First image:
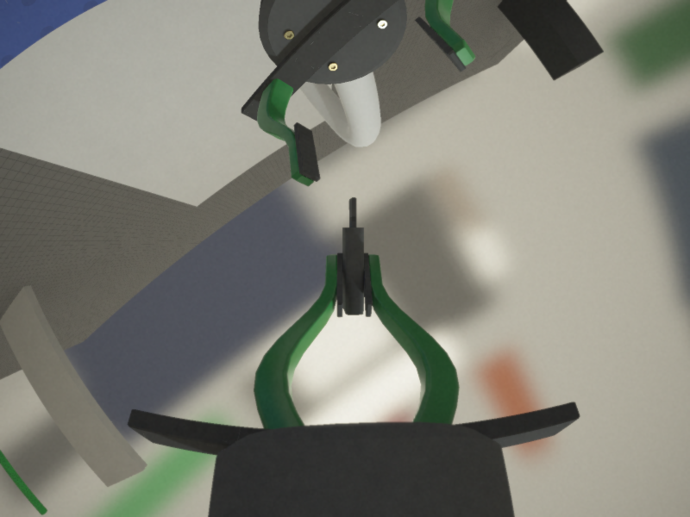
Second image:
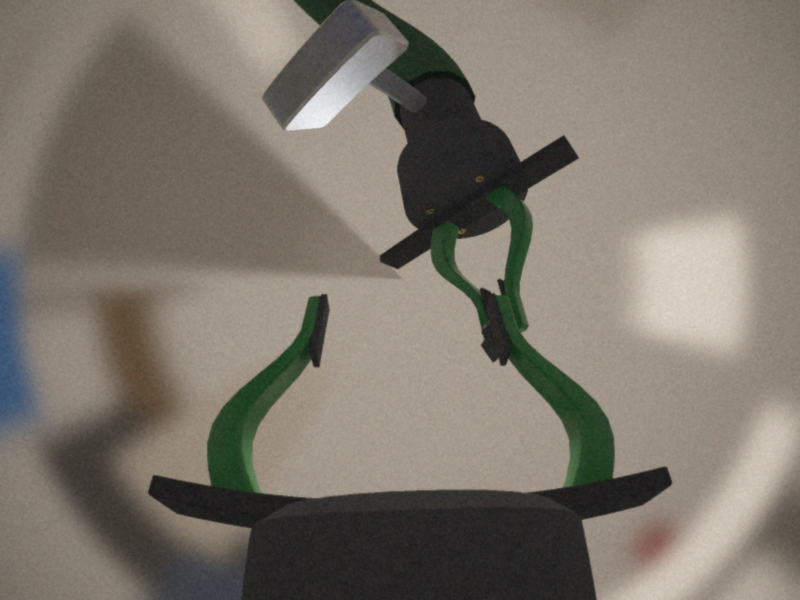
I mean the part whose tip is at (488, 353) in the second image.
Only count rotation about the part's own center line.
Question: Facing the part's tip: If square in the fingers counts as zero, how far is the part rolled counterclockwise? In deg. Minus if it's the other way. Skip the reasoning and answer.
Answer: 5.6

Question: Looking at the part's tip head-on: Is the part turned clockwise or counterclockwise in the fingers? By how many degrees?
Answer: 5.6° counterclockwise
